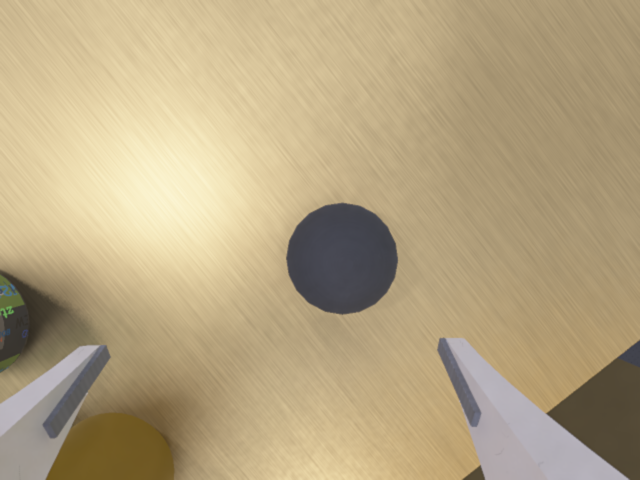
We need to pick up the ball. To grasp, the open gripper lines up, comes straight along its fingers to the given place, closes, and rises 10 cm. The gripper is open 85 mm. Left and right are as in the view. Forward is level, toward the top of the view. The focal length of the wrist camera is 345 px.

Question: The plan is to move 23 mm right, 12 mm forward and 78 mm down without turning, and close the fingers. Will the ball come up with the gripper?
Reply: Yes
